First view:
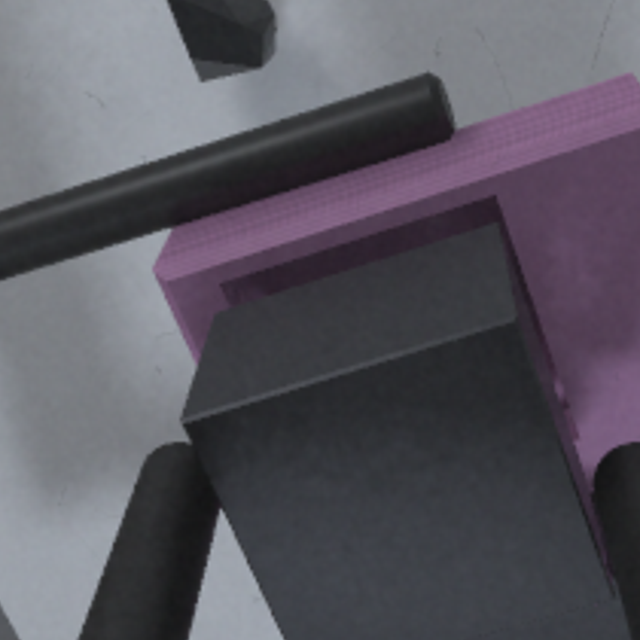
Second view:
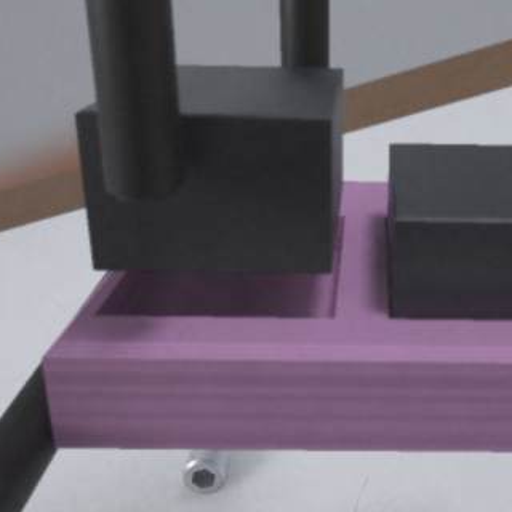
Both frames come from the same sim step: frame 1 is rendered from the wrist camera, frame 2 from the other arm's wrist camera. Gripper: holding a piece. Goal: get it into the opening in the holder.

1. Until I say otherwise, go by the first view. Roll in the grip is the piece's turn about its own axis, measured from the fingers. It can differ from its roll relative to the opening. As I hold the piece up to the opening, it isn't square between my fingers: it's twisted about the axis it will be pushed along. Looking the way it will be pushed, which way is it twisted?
Counterclockwise
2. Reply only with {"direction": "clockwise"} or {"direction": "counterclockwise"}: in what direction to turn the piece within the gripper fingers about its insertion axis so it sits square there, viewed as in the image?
{"direction": "clockwise"}
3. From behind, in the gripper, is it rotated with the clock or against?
against
